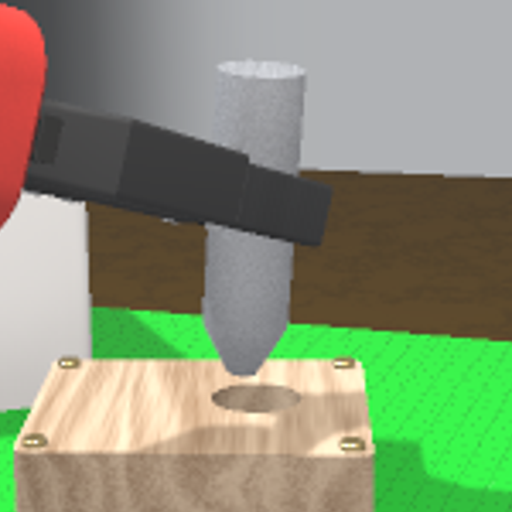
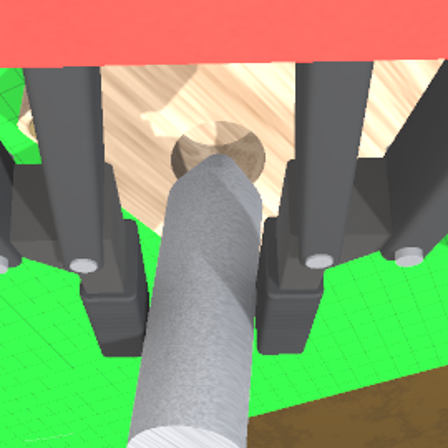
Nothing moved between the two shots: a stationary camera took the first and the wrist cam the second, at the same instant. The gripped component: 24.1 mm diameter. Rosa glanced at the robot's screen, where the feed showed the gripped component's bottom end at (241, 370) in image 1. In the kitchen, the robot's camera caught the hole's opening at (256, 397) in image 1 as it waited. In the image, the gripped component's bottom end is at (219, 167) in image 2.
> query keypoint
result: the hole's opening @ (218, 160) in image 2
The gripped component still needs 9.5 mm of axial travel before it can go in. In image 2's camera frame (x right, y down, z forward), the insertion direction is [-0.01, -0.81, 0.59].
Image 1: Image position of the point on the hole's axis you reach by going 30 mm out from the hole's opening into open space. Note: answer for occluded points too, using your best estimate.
(254, 298)
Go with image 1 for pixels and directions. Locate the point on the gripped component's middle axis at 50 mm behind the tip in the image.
(252, 203)
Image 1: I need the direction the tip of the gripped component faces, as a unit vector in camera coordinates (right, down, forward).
[-0.03, 0.96, 0.28]
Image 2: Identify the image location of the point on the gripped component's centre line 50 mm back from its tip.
(202, 313)
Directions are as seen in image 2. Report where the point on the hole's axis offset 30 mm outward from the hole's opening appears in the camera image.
(220, 238)
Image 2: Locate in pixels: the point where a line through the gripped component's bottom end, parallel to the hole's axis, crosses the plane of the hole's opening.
(218, 143)
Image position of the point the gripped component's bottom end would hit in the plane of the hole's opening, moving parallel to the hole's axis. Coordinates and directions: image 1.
(242, 402)
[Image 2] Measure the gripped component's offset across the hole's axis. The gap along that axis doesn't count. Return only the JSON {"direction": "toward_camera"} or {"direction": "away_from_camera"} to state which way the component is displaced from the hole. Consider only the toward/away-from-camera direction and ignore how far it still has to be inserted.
{"direction": "toward_camera"}
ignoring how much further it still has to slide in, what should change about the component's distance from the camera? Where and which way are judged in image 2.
make it farther
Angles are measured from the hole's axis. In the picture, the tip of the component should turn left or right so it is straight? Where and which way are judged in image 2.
left
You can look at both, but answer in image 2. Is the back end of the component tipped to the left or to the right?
left
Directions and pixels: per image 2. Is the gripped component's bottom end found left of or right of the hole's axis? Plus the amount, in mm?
right, 0.3 mm
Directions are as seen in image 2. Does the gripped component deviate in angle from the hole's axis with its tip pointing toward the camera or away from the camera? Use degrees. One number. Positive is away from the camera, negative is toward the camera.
0
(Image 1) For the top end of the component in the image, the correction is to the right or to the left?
left
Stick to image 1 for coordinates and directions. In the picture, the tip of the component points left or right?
left
